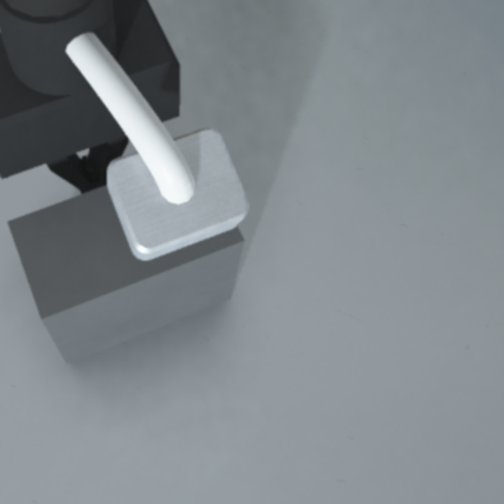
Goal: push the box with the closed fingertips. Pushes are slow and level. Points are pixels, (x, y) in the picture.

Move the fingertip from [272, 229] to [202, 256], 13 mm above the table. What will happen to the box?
It slides along with almost no turn.

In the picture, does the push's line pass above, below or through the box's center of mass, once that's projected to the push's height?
Through it

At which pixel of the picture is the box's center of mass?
[130, 263]

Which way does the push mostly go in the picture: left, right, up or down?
left
